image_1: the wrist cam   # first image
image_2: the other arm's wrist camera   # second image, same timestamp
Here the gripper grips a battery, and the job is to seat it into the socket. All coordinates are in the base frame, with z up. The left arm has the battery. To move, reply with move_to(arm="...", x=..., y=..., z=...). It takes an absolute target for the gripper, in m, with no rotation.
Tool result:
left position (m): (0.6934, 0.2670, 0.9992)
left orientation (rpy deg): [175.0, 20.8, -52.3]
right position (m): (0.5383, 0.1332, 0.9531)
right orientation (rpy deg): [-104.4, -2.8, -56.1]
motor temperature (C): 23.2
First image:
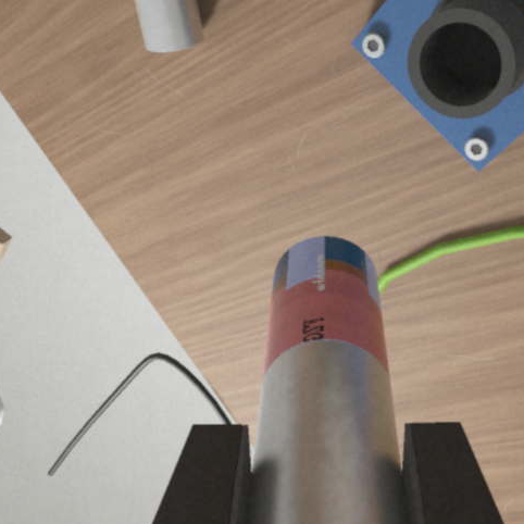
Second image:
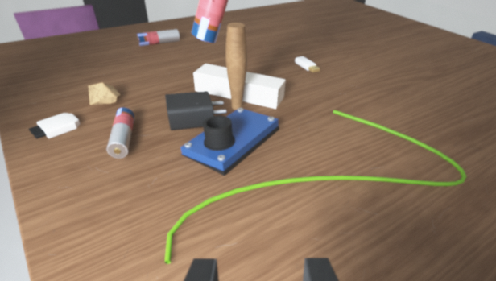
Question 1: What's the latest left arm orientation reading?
[175.0, 20.8, -52.3]
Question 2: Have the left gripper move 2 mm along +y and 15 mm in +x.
move_to(arm="left", x=0.7084, y=0.2690, z=0.9992)
